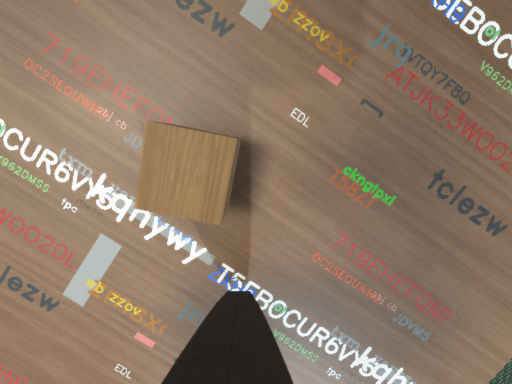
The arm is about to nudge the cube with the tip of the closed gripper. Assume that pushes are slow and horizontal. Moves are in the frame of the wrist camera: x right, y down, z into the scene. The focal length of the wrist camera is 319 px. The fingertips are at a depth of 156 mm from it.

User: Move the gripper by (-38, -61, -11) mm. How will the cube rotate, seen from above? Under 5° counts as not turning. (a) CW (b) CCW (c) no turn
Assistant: a

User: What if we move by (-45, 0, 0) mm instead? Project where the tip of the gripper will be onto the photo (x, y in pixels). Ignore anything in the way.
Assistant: (145, 296)
